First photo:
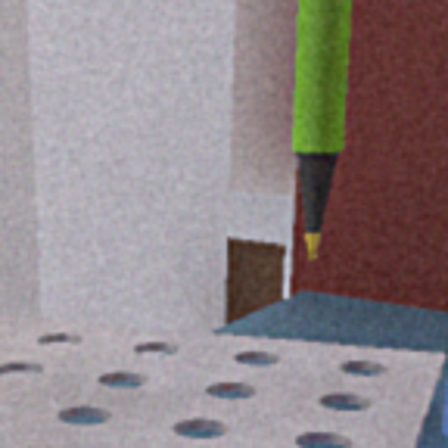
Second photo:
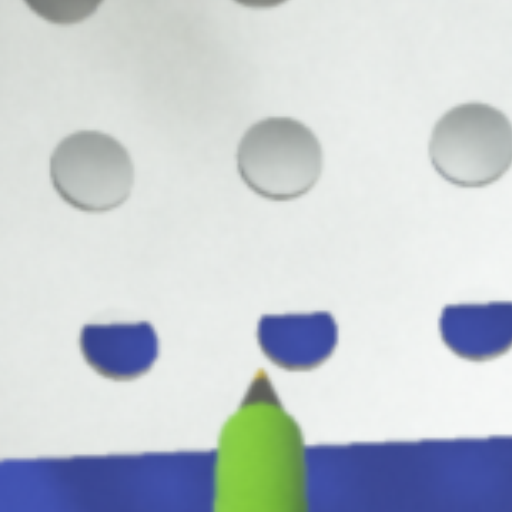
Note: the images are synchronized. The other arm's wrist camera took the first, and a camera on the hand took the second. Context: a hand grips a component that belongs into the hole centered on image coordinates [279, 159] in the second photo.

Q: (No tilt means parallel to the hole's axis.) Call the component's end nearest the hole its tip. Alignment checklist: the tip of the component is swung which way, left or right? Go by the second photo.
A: left

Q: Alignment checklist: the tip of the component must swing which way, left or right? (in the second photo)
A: right

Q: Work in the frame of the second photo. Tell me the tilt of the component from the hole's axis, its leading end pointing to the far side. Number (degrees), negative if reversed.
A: +4

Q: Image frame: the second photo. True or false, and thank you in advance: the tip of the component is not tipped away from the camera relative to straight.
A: False

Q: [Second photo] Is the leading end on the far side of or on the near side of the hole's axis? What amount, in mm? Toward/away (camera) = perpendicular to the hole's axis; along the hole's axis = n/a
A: 15.4 mm to the far side

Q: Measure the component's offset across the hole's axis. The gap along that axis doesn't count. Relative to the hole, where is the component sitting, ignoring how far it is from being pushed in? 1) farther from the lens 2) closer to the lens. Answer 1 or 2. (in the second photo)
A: 1

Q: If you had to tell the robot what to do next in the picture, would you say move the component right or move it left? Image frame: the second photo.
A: I'd say move it left.

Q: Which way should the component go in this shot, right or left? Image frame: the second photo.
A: It should go left.
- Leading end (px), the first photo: (312, 259)
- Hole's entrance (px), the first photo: (231, 390)
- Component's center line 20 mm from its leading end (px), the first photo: (317, 150)
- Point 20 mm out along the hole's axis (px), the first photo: (234, 296)
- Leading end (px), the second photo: (261, 371)
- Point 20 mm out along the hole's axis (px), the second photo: (265, 217)
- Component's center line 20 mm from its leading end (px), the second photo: (261, 444)
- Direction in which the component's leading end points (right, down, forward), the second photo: [0.00, -0.52, 0.86]
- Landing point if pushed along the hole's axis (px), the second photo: (281, 274)
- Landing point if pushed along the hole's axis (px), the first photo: (302, 400)
